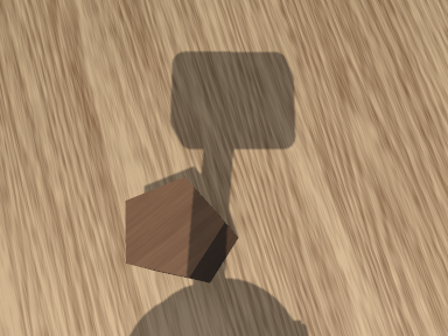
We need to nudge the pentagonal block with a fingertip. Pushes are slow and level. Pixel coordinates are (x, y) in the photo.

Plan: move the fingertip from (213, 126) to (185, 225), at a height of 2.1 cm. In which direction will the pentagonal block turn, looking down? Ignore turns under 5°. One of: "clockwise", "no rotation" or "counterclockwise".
no rotation
